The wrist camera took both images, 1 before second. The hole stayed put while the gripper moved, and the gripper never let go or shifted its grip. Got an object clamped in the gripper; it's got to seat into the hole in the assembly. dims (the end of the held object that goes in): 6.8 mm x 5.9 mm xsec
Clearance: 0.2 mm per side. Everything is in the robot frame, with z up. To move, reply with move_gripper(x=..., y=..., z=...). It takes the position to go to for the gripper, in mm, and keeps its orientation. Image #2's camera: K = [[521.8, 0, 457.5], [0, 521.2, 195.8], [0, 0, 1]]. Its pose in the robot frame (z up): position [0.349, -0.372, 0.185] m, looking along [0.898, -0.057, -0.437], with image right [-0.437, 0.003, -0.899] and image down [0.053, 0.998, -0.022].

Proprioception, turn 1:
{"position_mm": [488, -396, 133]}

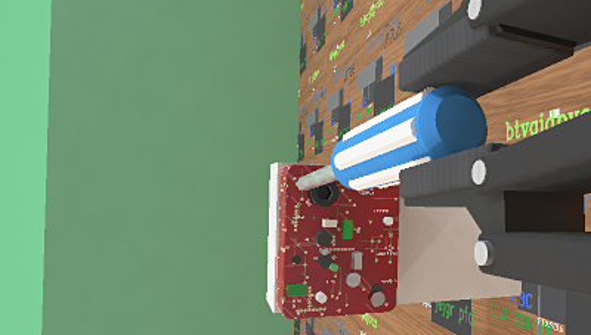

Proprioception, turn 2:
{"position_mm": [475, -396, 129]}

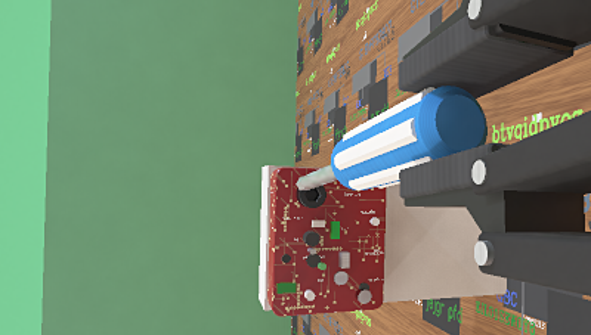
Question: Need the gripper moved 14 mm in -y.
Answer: move_gripper(x=475, y=-410, z=129)
